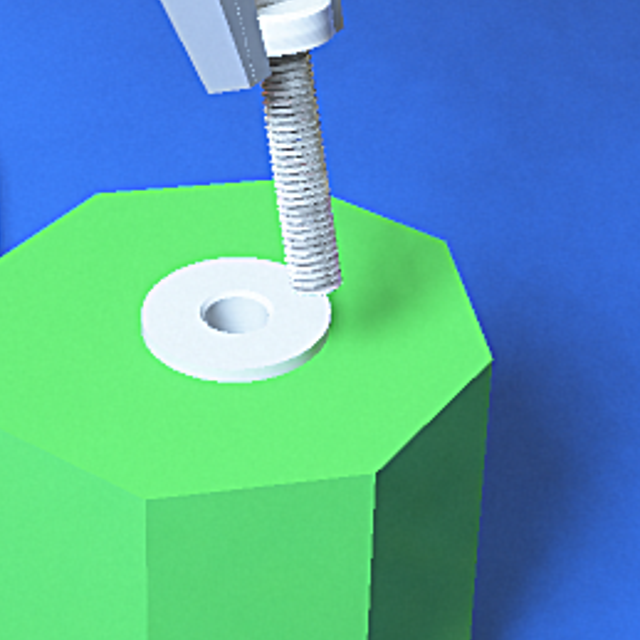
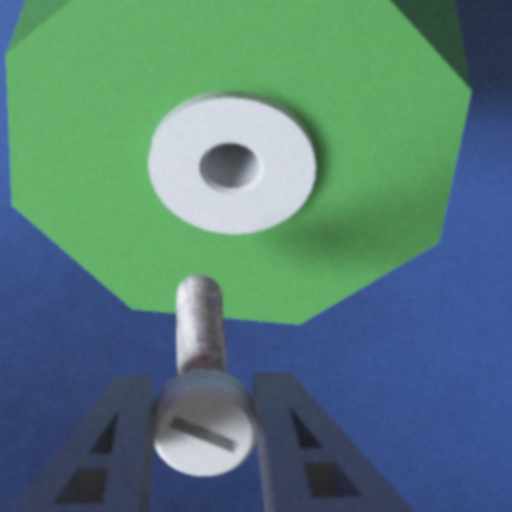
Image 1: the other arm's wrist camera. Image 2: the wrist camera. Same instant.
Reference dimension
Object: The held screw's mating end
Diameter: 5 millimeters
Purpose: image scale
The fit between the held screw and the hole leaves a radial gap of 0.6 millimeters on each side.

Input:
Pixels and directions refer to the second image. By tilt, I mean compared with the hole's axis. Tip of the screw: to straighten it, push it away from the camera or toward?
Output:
Toward
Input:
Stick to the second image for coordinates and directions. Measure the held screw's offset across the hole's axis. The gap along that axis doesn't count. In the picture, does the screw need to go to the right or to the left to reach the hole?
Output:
It needs to go to the right.
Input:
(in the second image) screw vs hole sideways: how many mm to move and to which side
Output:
2.1 mm, right
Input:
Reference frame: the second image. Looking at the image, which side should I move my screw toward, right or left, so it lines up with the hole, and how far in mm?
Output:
Right, 2.1 mm
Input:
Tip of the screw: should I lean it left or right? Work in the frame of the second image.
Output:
Right.
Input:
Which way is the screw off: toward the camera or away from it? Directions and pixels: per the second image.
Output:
Away from the camera, 10.8 mm.
